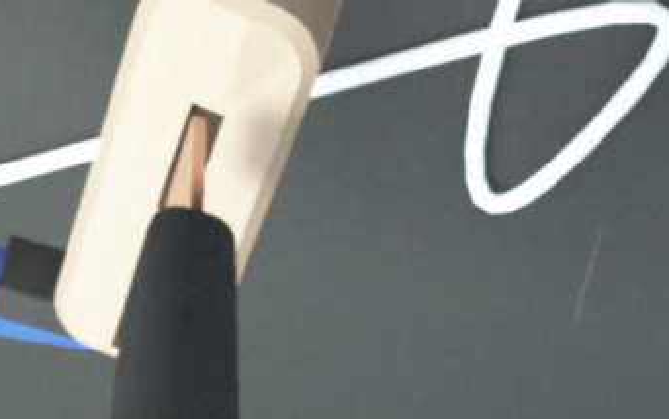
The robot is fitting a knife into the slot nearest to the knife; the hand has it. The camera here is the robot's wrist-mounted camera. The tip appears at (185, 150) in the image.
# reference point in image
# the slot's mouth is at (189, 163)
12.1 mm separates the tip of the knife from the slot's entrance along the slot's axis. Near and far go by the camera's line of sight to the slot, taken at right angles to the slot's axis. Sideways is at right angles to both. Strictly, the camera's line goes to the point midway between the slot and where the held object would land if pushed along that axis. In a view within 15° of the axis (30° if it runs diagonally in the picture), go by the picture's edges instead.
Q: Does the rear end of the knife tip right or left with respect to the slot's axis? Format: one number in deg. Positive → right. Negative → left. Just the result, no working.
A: +7
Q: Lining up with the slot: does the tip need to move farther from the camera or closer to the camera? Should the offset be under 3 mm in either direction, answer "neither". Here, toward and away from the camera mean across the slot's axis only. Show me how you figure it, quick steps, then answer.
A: Tip at (185, 150), slot at (189, 163)
Gap along the axis ≈ 12.1 mm
Pushed straight in, it lands at (202, 112)
Its miss has a component of 50.5 px closer to the camera
Scale that way ≈ 5.86 px/mm
Offset = 50.5 / 5.86 = 8.6 mm
Answer: farther
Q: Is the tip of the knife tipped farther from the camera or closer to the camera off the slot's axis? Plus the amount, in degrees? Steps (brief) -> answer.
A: Tip at (185, 150)
50 mm back along its center line: (177, 299)
If it were straight, that would be at (99, 340)
The difference has a component of 63.7 px closer to the camera
At about 6.77 px/mm, that's 63.7 / 6.77 = 9.4 mm
Its rear end leans asin(9.4 / 50) = 11° that way, so its tip points farther from the camera
Answer: farther, 11°
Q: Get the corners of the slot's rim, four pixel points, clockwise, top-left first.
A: (191, 101), (225, 115), (188, 221), (156, 208)
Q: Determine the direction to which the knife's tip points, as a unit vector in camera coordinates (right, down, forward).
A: [-0.06, -0.58, 0.81]
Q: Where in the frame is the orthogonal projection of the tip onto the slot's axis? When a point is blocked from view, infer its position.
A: (172, 201)
